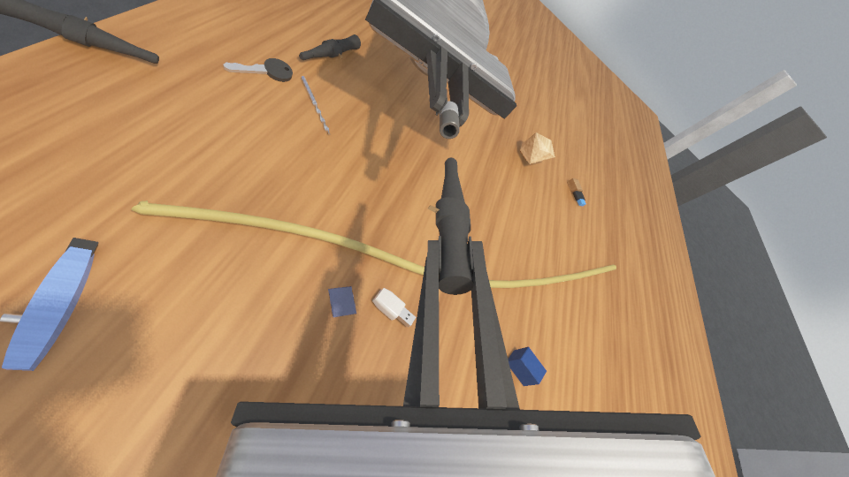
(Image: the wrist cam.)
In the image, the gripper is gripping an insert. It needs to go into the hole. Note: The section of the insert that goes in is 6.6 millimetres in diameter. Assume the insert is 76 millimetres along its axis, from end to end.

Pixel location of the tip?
[450, 161]
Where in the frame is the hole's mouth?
[449, 130]
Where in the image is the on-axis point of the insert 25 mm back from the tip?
[452, 194]
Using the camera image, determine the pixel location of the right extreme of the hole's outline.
[456, 130]
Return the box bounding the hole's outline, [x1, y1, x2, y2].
[443, 125, 456, 136]
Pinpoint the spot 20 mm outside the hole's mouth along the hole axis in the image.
[450, 151]
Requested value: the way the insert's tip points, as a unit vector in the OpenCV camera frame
[0.03, -0.77, 0.64]
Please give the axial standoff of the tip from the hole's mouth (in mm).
28.2
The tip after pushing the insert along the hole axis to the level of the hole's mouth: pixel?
[449, 130]
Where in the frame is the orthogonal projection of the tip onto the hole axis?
[450, 161]
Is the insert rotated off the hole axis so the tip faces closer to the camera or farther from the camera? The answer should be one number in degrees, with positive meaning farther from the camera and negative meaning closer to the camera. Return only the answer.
0
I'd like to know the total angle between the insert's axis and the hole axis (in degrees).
0
